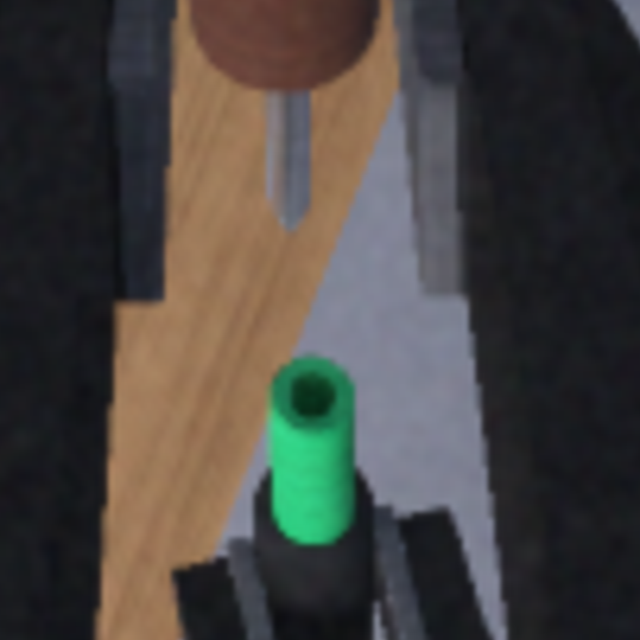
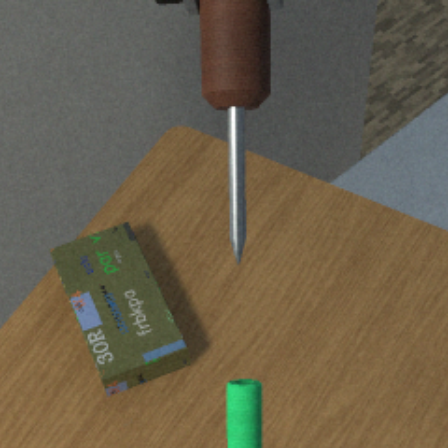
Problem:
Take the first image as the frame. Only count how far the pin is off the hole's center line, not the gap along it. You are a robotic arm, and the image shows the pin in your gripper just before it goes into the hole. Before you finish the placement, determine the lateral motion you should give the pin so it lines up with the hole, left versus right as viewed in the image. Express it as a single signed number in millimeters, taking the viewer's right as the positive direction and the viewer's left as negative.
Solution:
+1.2 mm

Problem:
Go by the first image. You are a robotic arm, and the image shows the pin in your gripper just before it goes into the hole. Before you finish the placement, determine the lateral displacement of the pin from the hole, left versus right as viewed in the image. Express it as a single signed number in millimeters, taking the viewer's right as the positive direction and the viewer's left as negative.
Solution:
-1.2 mm

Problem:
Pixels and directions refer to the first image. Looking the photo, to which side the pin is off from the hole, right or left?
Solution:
Left

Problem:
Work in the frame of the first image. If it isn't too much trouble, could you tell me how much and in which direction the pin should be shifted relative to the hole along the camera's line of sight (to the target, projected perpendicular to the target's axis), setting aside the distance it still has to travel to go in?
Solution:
2.0 mm toward the camera
